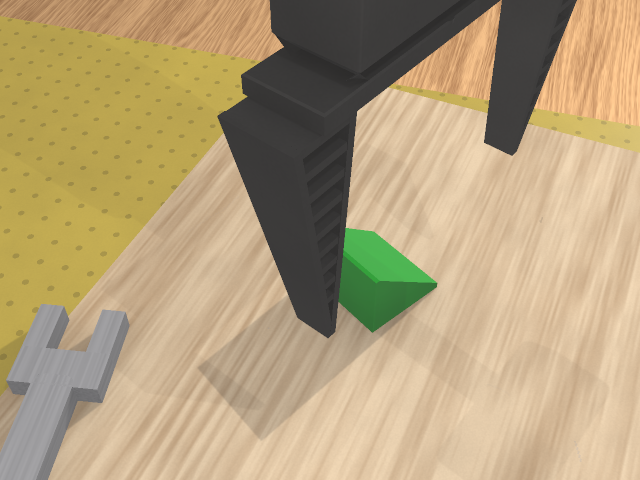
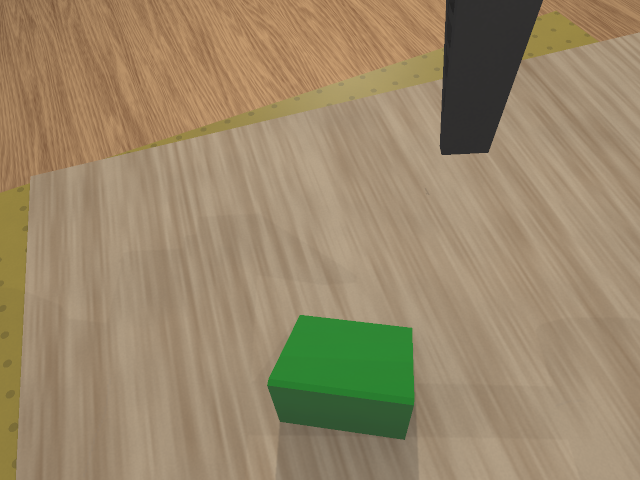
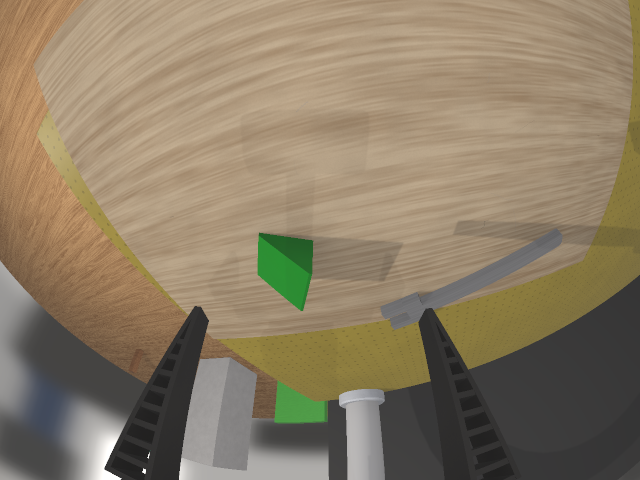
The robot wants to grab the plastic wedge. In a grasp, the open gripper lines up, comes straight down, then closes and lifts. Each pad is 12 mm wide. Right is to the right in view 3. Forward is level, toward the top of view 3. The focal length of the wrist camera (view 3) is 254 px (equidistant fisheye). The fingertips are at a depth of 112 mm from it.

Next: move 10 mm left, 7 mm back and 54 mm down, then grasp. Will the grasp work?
No.

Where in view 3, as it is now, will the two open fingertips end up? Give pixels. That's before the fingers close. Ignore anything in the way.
[220, 250] and [381, 251]

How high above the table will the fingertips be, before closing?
22 mm

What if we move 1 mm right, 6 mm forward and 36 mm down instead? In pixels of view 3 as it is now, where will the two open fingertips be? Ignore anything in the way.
[221, 255] and [409, 255]

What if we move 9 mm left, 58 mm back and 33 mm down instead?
[232, 320] and [375, 323]

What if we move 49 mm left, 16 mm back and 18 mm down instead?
[156, 297] and [320, 307]

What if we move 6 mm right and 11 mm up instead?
[209, 334] and [438, 334]
